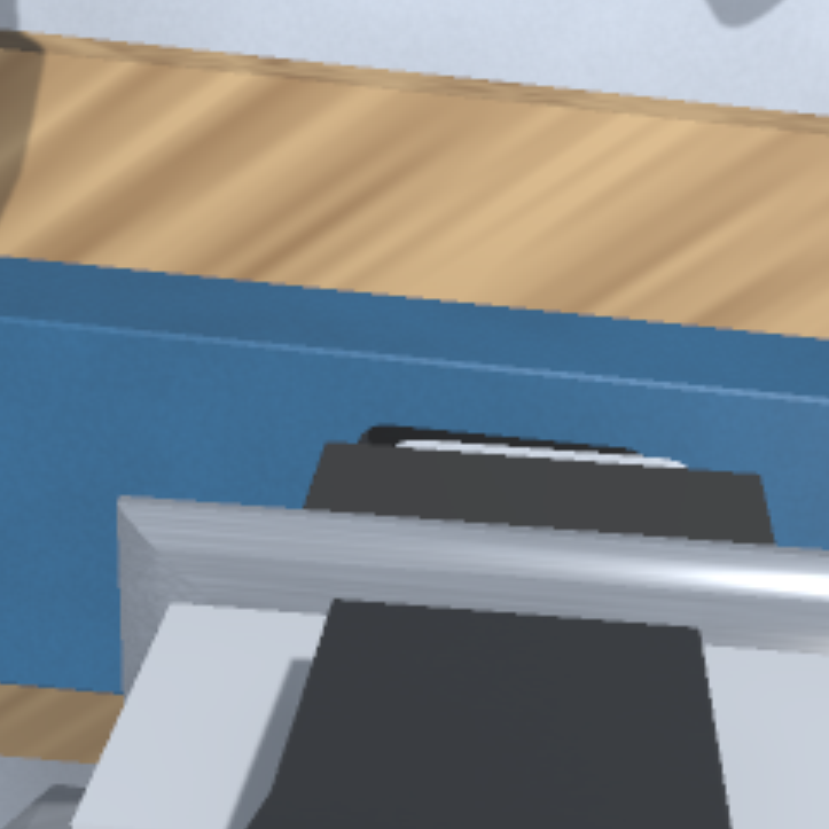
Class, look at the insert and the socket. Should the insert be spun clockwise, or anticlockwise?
clockwise
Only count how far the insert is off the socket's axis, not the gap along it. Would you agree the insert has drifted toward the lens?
Yes
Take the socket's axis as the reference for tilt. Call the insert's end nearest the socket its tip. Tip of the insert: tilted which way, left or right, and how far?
4° to the right
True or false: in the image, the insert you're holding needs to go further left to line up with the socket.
True
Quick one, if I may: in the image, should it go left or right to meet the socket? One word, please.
left
